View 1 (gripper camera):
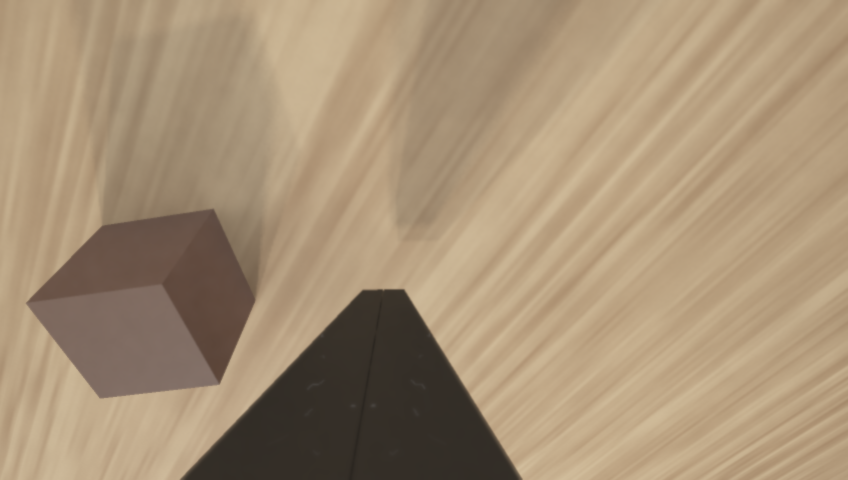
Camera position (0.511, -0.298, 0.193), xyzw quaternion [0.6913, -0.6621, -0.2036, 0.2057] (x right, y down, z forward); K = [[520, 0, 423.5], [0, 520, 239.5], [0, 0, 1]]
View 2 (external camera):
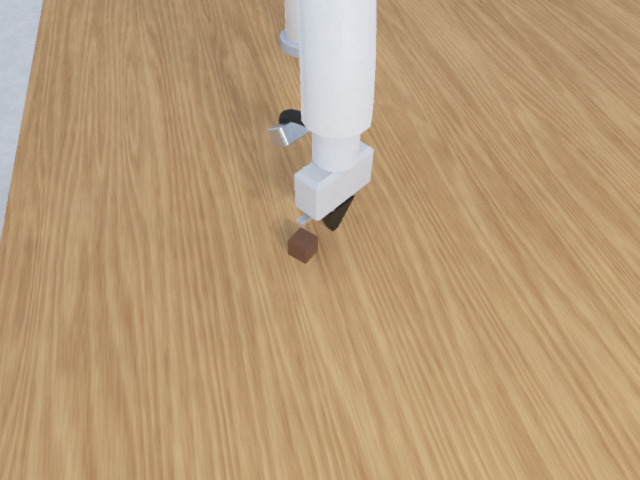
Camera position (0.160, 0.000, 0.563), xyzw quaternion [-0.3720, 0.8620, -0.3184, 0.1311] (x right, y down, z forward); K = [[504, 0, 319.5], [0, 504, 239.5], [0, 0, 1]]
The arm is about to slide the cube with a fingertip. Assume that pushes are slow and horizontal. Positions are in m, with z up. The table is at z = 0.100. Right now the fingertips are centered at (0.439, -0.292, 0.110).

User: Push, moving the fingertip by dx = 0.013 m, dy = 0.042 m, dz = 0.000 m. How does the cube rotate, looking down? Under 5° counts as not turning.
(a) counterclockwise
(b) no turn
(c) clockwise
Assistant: a
